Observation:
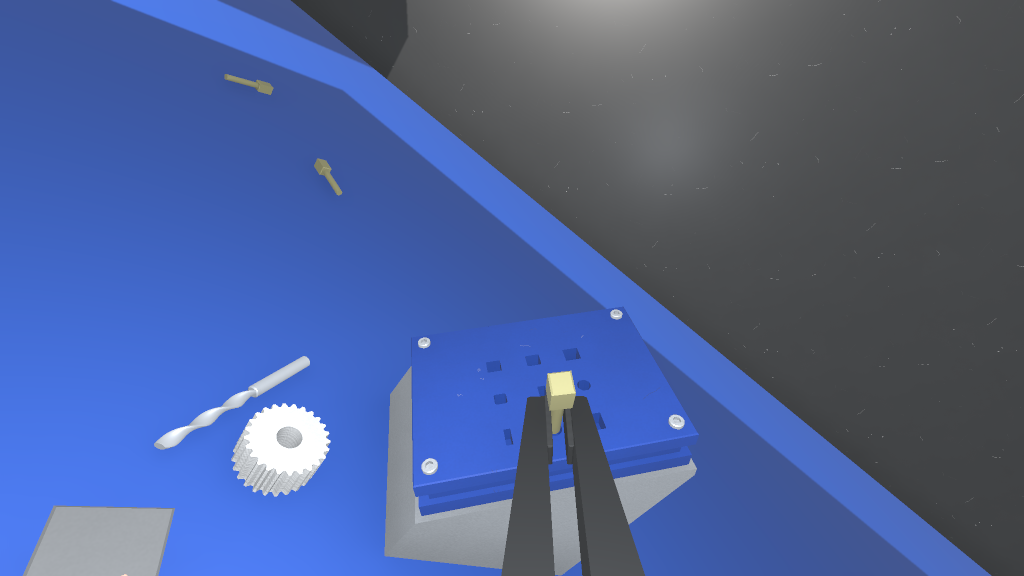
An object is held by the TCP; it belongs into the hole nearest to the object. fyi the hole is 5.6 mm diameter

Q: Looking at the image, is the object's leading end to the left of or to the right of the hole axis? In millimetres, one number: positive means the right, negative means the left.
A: 0
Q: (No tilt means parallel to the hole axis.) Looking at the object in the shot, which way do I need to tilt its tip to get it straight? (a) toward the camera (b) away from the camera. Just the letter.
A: a
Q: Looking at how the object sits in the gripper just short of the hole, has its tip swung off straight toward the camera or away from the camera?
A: Its tip has swung 17° away from the camera.
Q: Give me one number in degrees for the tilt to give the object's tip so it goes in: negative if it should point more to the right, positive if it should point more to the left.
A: -3°
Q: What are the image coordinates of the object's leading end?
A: (553,427)
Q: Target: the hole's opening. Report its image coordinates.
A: (553,428)
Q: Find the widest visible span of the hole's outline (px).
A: 17
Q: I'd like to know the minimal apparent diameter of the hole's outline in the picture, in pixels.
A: 14
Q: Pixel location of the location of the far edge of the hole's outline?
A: (554,422)
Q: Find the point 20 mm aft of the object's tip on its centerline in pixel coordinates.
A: (557,405)
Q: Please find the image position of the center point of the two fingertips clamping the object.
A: (556,403)
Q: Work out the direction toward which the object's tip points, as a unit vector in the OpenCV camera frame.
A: [0.02, 0.59, 0.81]
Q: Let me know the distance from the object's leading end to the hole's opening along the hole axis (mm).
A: 1
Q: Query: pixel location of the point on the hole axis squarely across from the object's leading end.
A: (553,427)
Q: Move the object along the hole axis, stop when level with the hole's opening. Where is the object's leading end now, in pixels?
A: (553,429)
